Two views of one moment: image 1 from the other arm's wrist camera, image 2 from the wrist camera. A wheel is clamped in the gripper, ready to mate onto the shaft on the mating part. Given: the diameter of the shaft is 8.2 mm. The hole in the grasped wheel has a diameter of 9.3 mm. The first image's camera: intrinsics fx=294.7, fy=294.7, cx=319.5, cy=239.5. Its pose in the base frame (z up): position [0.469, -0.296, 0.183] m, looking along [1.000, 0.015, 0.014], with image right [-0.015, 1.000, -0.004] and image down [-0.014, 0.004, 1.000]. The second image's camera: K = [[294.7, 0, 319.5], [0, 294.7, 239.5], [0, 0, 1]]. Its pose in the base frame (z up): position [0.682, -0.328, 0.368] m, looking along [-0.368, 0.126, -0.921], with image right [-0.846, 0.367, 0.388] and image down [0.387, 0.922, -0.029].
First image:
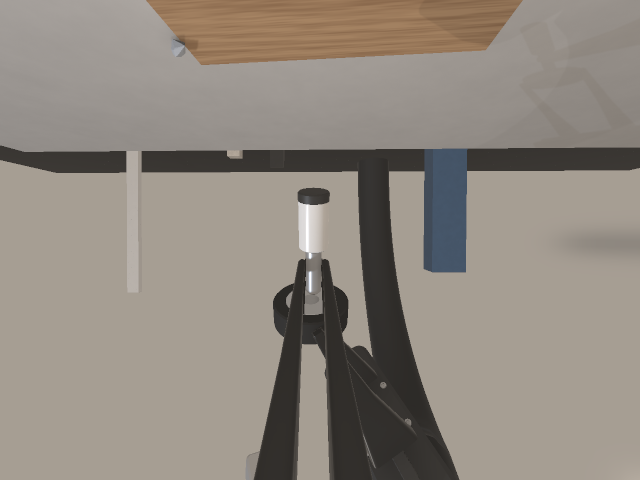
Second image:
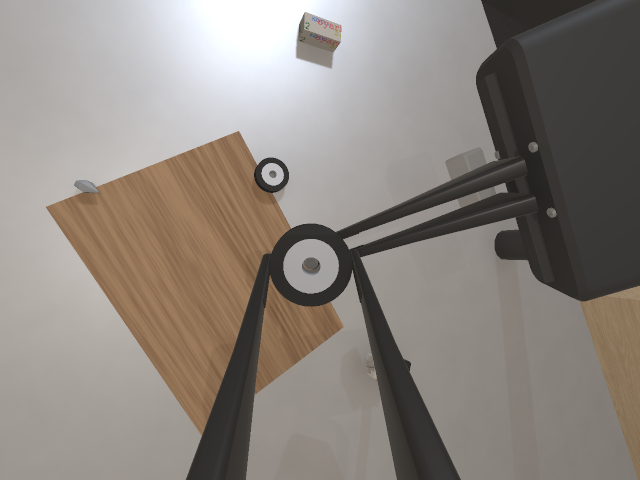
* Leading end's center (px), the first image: (310,299)
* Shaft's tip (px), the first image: (313,292)
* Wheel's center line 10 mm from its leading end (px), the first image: (310,314)
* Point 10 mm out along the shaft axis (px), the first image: (313,307)
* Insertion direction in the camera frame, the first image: [0.01, -0.92, -0.39]
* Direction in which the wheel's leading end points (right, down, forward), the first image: [0.01, -0.92, -0.39]
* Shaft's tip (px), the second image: (311,262)
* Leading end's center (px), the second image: (310,261)
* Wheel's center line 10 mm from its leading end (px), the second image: (311,265)
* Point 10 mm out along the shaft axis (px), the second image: (311,266)
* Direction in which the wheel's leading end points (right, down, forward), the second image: [-0.04, -0.12, 0.99]
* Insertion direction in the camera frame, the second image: [-0.04, -0.12, 0.99]
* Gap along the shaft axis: 4.4 mm
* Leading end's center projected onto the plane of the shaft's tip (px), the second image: (310,260)
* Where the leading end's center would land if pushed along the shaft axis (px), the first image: (310,292)
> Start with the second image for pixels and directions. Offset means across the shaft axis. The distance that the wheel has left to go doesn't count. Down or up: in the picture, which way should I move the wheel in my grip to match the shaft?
down
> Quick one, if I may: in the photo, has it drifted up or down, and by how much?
Up, 1.5 mm
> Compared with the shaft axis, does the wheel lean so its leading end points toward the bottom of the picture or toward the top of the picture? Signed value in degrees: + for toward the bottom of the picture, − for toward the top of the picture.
0
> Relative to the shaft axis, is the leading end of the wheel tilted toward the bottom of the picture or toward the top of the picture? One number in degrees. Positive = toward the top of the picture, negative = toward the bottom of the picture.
0
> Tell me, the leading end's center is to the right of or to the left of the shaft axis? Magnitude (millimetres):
Left, 0.1 mm
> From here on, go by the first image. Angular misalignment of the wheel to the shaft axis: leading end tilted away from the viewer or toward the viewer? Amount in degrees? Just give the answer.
0°
